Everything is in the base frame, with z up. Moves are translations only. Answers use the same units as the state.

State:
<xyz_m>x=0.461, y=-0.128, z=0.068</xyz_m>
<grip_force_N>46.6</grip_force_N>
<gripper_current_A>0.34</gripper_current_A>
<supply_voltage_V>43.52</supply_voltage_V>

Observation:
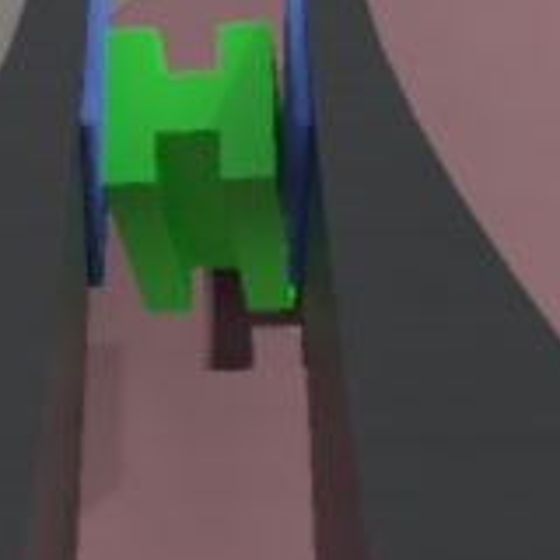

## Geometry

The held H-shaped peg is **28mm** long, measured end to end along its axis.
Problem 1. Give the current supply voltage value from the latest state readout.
43.52 V
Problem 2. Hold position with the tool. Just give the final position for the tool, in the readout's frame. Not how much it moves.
x=0.461, y=-0.128, z=0.068
